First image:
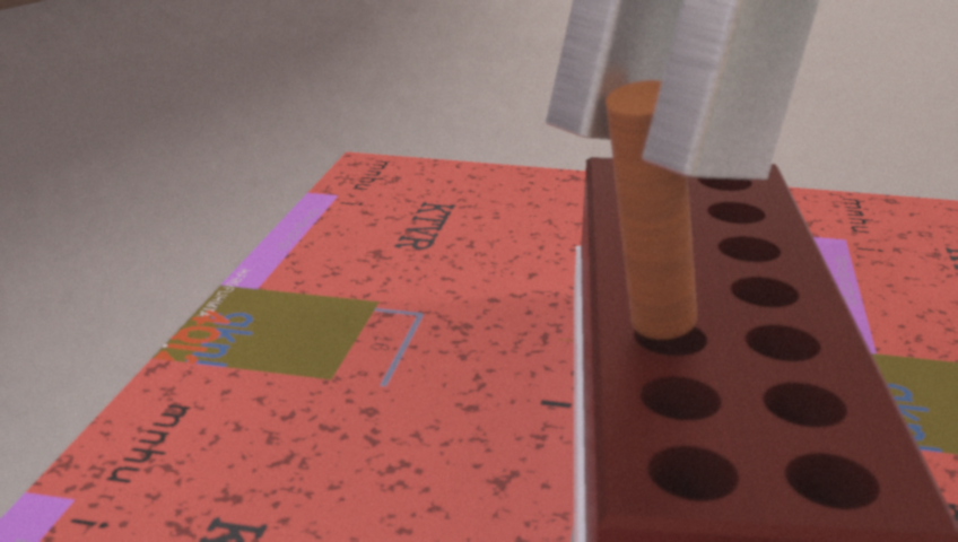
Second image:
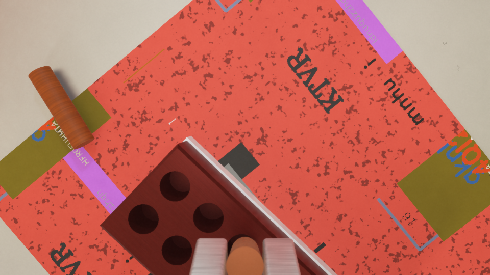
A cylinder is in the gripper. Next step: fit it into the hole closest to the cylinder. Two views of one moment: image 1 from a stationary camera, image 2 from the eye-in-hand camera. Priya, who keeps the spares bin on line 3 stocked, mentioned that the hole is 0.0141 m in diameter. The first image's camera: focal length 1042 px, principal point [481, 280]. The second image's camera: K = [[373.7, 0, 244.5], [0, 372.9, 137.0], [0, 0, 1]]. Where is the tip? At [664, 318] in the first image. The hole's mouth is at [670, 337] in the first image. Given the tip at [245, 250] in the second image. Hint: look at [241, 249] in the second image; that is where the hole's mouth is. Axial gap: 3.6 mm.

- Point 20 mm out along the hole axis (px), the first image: [680, 242]
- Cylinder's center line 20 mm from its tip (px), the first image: [656, 230]
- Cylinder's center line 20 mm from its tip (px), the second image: [245, 256]
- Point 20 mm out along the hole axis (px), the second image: [241, 266]
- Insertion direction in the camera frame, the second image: [0.00, -0.05, 1.00]
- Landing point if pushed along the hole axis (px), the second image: [245, 248]
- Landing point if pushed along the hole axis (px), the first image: [662, 334]
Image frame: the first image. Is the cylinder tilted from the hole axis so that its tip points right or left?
Right
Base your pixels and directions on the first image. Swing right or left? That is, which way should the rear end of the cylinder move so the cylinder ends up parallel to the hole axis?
Right
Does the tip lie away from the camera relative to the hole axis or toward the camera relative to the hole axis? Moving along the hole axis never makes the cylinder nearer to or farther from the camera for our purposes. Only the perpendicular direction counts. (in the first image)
Away
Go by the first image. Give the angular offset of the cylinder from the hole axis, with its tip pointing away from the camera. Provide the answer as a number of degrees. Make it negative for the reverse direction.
10.8
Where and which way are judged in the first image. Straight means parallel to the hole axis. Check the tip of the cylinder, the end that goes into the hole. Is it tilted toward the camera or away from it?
Away from it
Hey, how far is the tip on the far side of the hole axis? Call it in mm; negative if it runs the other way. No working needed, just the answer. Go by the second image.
0
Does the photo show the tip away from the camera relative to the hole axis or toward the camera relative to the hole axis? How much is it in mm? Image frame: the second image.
0 mm
